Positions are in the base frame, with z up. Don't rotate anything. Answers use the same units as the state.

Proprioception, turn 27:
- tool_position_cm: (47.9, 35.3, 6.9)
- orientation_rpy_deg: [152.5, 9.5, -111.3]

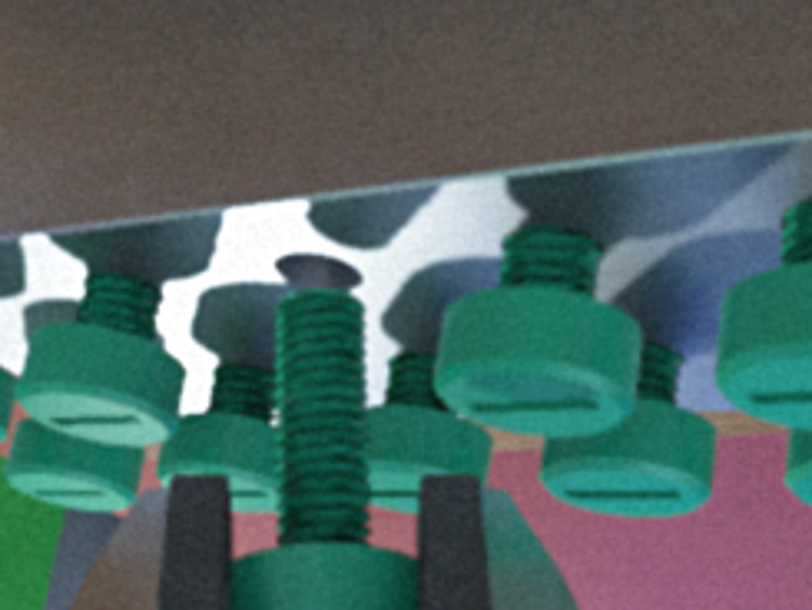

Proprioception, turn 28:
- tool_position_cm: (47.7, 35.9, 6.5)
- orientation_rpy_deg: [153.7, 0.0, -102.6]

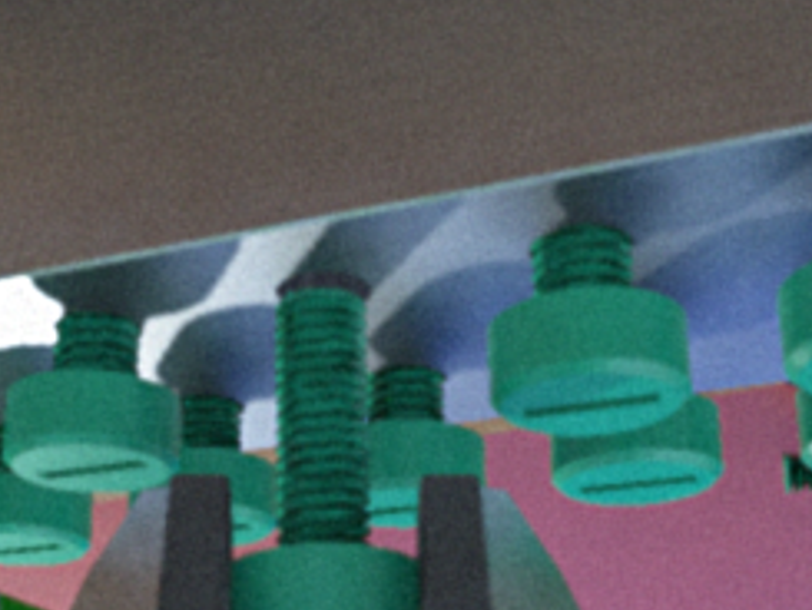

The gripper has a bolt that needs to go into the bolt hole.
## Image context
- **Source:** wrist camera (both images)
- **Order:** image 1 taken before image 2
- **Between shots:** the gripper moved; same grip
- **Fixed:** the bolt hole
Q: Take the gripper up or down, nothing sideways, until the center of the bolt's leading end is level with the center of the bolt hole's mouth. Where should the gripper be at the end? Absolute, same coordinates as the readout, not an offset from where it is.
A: (47.7, 35.9, 6.4)
